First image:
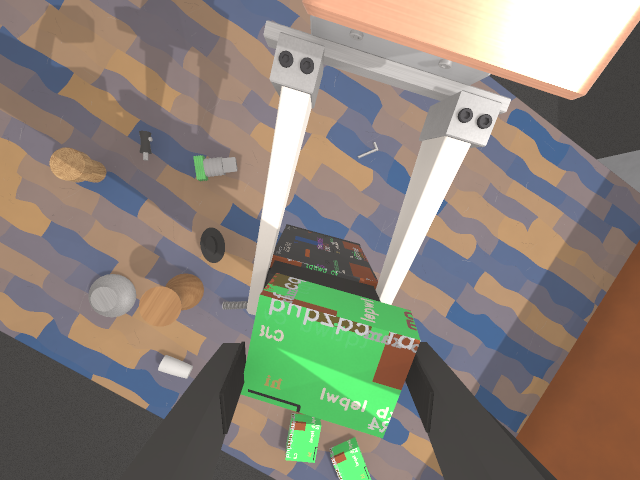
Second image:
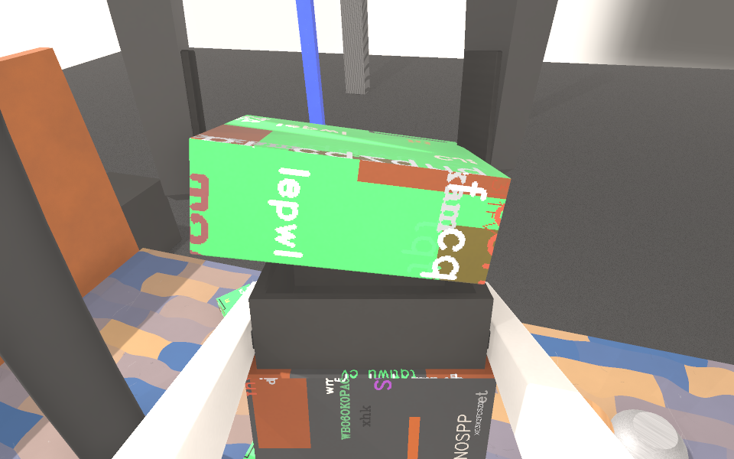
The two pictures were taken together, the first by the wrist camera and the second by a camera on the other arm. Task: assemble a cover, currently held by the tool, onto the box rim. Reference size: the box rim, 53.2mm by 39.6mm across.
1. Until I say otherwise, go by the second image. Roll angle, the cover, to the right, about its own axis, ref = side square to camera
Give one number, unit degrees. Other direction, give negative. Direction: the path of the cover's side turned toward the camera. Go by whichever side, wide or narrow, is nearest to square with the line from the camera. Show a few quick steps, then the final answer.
Across its leading end, its midline runs from (222, 217) to (458, 243)
Square to the camera, that would run from (223, 216) to (458, 245)
So it's rolled about 2° to the right
So: 2
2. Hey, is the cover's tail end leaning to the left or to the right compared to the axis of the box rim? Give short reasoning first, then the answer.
Leading end at (342, 231)
20 mm back along its center line: (352, 151)
If it were straight, that would be at (341, 151)
The difference has a component of 11.5 px to the right
At about 4.3 px/mm, that's 11.5 / 4.3 = 2.7 mm
Its tail end leans asin(2.7 / 20) = 8° that way, so its leading end points to the left
So: right
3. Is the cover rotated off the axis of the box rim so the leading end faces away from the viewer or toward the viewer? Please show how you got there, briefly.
If it were straight, the cover would be seen about 67° from end-on
It's seen about 70° from end-on
Its tail end leans 70 - 67 = 3° away from the viewer, so its leading end points toward the viewer
So: toward
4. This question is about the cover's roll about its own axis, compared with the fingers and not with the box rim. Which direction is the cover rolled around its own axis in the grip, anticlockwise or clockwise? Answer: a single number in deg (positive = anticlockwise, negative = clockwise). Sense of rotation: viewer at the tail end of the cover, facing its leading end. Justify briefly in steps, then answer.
Across its leading end, its midline runs from (222, 217) to (458, 243)
Square in the fingers, that would run from (217, 227) to (448, 233)
So it's rolled about 14° clockwise
So: -14
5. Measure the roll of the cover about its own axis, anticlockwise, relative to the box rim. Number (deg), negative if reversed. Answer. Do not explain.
2
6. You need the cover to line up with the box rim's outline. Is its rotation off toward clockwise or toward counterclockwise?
It's off toward counterclockwise.
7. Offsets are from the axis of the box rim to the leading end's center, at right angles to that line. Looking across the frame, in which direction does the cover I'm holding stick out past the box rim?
To the left.
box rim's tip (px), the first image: (314, 325)
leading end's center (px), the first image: (329, 336)
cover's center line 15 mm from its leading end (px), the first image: (325, 356)
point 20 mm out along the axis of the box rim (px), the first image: (313, 350)
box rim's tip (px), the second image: (370, 258)
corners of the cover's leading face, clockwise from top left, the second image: (243, 193), (440, 216), (484, 285), (190, 254)
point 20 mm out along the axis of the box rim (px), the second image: (370, 184)
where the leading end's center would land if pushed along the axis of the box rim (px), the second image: (343, 260)
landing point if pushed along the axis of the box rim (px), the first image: (329, 326)
